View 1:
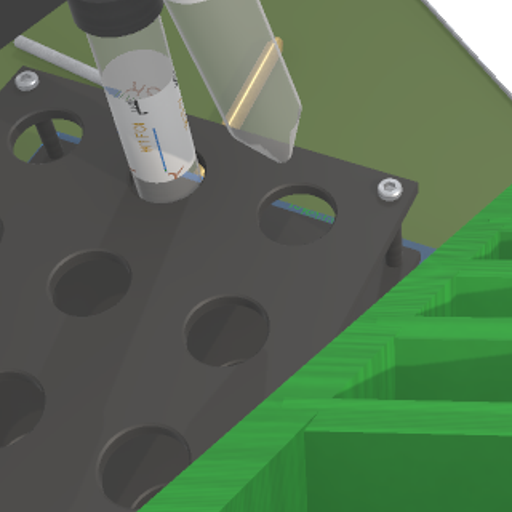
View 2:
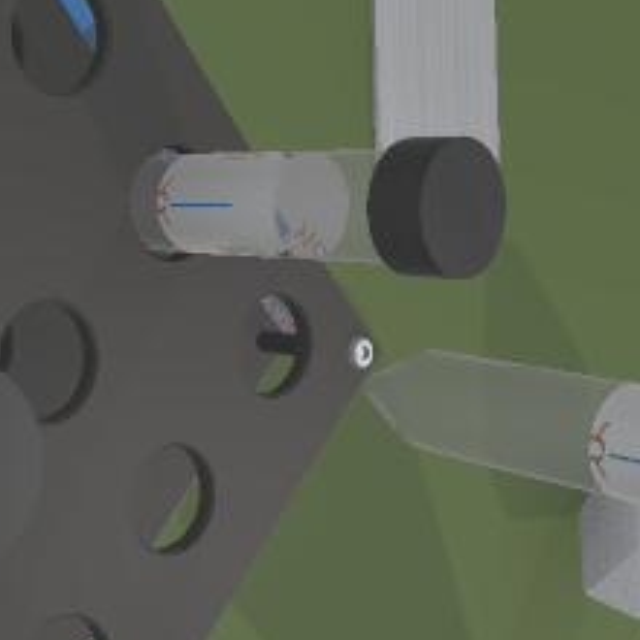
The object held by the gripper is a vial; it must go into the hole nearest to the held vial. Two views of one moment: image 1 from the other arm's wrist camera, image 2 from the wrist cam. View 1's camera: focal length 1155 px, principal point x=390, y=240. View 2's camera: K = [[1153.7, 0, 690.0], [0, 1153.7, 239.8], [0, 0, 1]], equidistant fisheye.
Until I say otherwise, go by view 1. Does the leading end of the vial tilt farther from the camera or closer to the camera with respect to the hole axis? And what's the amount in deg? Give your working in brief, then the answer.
If it were straight, the vial would be seen about 43° from end-on
It's seen about 40° from end-on
Its back end leans 43 - 40 = 3° closer to the camera, so its leading end points farther from the camera
Answer: Farther, 3°

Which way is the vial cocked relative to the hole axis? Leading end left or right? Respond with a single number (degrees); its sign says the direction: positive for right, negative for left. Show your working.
Leading end at x=282, y=155
30 mm back along its center line: x=243, y=70
If it were straight, that would be at x=266, y=59
The difference has a component of 24.1 px left
At about 4.8 px/mm, that's 24.1 / 4.8 = 5.0 mm
Its back end leans asin(5.0 / 30) = 10° that way, so its leading end points right
Answer: 10

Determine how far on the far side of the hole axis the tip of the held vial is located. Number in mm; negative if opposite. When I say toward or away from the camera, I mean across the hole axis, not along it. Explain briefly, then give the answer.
View 1: leading end at x=282, y=155, hole at x=296, y=213
View 2: leading end at x=373, y=386, hole at x=275, y=345
Let g be the gap along the axis, d the offset away from view 1's camera, and s the offset to the right in view 1
s ≈ -0.9 mm
In view 1 it looks 13.7 mm out along the axis: 0.64 g + 0.77 d = 13.7
In view 2 it looks 5.1 mm across the axis (down is positive): -1.0 d + 0.06 s = 5.1
Solving: g = 27.6 mm, d = -5.2 mm
Answer: -5.2

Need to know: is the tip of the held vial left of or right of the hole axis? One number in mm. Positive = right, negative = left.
-0.9

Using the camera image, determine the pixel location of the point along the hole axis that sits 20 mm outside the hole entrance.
x=287, y=160

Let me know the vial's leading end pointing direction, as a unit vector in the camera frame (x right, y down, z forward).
[0.19, 0.53, 0.82]

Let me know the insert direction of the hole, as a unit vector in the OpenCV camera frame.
[0.04, 0.62, 0.79]

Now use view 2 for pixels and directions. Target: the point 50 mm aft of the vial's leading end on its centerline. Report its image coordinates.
x=582, y=431

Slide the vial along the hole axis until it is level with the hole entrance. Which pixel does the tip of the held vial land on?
x=268, y=371

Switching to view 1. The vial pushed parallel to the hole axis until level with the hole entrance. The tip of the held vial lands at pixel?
x=295, y=229

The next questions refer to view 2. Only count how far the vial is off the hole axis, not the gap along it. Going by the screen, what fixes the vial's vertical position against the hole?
Bring it higher

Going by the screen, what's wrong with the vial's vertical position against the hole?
It's low

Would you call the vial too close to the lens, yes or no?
Yes

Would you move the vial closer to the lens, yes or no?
No

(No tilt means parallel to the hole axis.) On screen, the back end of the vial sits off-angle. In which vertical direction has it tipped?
Down

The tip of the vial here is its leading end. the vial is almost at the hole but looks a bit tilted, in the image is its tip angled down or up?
its tip is angled up.
